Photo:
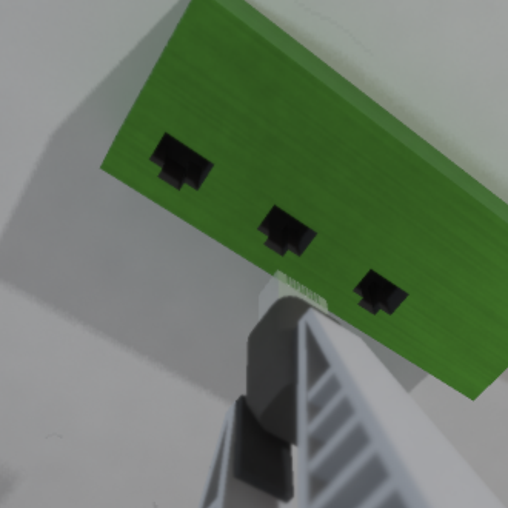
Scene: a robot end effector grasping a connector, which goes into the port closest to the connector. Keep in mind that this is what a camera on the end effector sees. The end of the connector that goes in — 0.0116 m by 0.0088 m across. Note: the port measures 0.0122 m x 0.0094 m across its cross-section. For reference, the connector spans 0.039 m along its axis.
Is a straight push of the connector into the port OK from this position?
Yes. It's lined up and straight, so slide it straight in.
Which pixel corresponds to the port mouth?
(287, 231)
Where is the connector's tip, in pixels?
(292, 297)
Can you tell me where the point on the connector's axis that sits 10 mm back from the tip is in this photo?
(294, 322)
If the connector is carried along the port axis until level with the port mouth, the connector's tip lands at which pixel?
(287, 231)
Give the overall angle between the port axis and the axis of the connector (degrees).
0°
